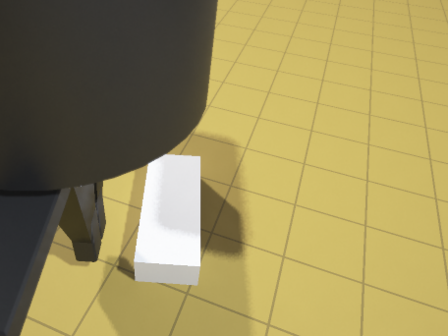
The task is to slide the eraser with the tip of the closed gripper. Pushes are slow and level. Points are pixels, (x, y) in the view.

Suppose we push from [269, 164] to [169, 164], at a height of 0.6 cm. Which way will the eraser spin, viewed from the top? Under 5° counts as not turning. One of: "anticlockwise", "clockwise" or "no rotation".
anticlockwise
